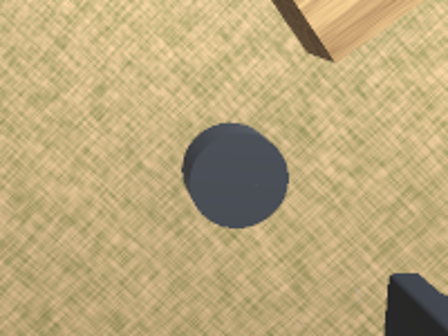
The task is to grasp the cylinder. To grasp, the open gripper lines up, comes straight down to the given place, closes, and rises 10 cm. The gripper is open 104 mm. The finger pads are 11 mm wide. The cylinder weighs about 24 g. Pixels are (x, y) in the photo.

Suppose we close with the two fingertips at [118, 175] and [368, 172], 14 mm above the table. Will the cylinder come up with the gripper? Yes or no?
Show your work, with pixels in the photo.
Way in: clear.
The fingers overlap it by 7 mm from their tips.
Width at the pads: 40 mm
Once gripped, the pads press on it head-on.
Weight: about 24 g
Center of mass: [233, 174], 2 mm horizontally from the middle of where it's gripped
The pads can hold that.
Answer: Yes
